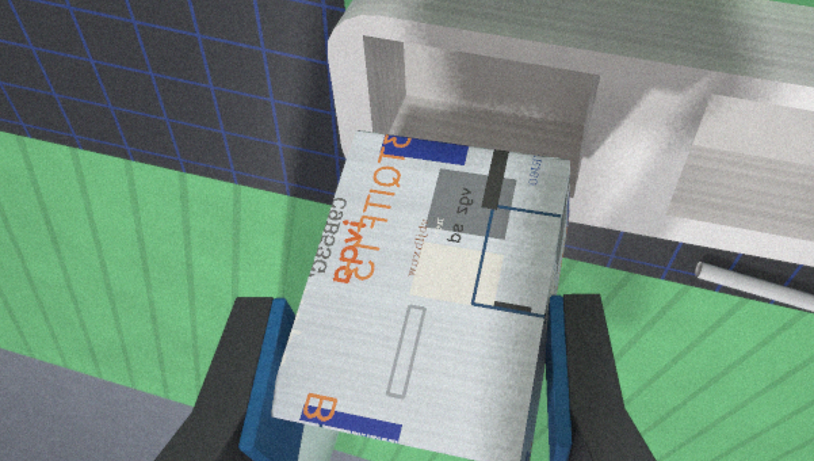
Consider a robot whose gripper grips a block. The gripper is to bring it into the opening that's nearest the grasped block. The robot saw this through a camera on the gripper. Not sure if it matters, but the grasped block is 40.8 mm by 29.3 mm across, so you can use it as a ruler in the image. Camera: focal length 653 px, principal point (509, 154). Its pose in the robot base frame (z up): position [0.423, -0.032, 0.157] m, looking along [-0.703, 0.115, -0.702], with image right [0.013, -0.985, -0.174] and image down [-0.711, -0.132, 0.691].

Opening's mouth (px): (476, 123)
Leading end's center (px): (471, 175)
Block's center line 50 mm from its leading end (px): (410, 436)
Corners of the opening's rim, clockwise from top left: (362, 35), (600, 75), (573, 198), (375, 162)
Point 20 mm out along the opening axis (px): (455, 190)
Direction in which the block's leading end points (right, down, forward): [0.19, -0.89, 0.41]
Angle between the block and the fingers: 18°
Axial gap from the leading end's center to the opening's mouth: 0.014 m
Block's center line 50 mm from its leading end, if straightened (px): (399, 411)
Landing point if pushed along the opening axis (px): (484, 130)
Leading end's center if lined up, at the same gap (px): (462, 168)

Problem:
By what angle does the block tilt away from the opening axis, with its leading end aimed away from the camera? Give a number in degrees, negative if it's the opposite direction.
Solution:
-20

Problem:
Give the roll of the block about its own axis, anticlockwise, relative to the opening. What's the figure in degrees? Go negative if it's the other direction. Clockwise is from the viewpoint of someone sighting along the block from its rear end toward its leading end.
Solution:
+5

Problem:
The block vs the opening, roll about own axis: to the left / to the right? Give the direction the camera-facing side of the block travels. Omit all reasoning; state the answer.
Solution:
Left

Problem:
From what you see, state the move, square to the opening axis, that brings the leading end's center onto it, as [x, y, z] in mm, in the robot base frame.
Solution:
[1.8, 1.8, 0.0]

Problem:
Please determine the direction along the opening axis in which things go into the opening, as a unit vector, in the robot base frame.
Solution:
[0.00, 0.00, -1.00]

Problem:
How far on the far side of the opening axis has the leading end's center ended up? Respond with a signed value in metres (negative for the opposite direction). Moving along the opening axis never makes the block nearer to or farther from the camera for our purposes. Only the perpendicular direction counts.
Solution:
+0.001

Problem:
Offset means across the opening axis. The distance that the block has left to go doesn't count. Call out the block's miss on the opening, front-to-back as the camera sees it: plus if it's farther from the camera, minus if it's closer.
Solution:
+1 mm

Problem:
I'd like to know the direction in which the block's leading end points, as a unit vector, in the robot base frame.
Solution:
[0.35, -0.02, -0.94]

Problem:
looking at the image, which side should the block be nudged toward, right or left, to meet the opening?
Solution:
left

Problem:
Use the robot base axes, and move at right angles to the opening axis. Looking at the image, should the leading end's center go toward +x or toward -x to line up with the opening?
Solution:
+x

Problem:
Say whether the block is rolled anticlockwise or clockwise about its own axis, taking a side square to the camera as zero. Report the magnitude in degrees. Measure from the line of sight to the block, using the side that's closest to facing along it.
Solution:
Anticlockwise, 12°
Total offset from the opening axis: 0.003 m
